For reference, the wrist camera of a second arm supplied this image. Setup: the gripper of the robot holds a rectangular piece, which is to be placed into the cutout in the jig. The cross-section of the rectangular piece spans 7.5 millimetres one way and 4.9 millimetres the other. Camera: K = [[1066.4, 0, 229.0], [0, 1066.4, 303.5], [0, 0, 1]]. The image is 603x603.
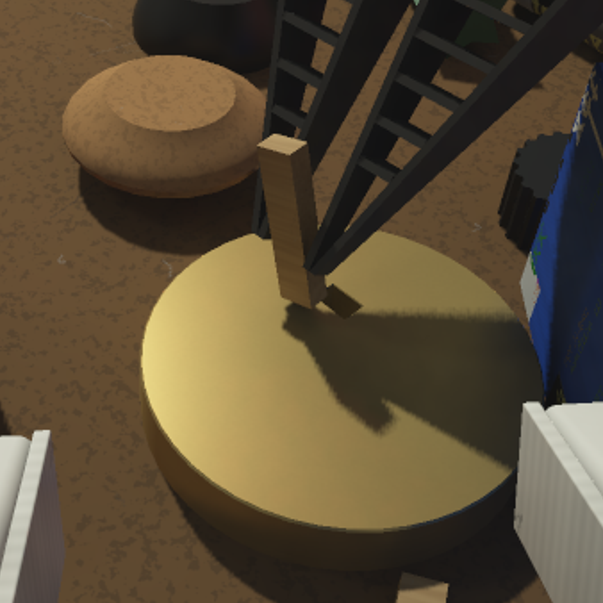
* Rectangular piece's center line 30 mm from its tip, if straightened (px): [320, 173]
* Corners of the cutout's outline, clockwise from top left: [315, 296], [333, 284], [362, 306], [344, 318]

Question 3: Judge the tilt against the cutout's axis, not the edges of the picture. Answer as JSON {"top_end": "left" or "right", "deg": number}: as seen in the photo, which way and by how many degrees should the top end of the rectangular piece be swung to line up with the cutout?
{"top_end": "right", "deg": 13}

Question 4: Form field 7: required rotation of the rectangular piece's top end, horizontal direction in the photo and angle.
Right, 13°
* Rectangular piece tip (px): [304, 296]

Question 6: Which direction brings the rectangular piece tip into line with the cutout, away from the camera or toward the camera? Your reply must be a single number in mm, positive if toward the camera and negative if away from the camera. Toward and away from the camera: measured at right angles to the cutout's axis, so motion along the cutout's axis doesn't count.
-3

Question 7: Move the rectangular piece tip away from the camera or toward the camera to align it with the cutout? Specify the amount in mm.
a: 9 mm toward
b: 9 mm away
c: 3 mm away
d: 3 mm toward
c

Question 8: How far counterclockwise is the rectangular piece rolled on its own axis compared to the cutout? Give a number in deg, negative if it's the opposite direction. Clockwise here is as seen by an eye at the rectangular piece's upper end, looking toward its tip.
5

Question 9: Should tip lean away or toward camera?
away

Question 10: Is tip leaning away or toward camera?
toward
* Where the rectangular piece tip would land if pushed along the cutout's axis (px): [302, 305]
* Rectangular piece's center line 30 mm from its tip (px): [284, 158]
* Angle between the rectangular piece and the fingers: 37 degrees

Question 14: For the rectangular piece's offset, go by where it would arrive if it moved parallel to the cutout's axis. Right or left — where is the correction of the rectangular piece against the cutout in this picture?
Right

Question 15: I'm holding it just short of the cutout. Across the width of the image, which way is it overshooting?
To the left.
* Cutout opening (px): [338, 301]
